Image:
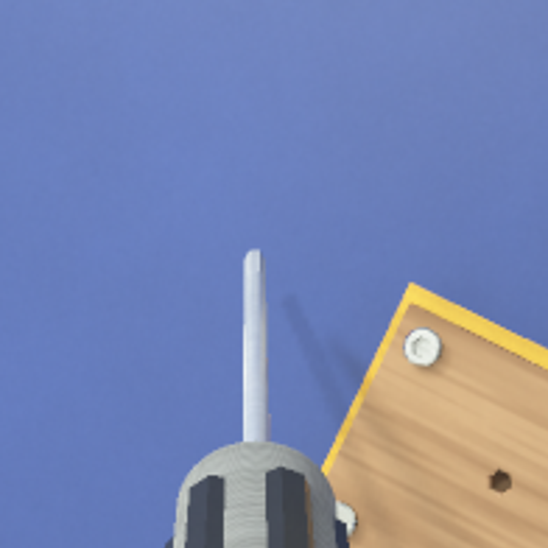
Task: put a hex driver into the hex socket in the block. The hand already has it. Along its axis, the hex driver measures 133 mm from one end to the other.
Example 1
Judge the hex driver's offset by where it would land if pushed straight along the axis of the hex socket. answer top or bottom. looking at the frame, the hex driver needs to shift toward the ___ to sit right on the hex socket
bottom
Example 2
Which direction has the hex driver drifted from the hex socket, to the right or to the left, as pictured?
It has drifted to the left.
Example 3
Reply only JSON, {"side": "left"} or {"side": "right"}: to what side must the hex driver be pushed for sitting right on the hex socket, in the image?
{"side": "right"}
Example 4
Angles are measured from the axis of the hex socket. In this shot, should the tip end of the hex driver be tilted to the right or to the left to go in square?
It should be tilted to the right.
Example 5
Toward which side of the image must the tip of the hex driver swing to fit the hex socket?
Right
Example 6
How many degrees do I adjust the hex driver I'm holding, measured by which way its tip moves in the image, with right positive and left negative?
17°
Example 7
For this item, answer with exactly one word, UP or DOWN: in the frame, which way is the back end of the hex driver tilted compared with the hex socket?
DOWN
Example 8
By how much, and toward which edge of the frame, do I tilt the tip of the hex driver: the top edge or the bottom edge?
26° toward the bottom edge
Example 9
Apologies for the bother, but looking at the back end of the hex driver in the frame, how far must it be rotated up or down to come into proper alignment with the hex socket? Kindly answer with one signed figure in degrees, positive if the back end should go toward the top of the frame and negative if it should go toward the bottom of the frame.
+26°
